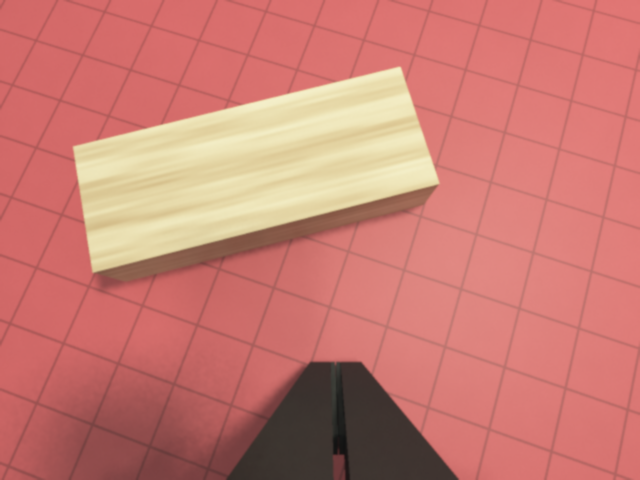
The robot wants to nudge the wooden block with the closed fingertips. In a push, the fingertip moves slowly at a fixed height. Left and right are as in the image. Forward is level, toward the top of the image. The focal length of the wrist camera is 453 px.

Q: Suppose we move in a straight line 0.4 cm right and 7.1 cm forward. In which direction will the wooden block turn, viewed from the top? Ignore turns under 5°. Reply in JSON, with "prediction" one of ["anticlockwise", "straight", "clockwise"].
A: {"prediction": "anticlockwise"}

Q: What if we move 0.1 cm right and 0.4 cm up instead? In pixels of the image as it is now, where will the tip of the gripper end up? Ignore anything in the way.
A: (337, 370)

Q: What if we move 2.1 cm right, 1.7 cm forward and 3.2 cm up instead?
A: (421, 306)
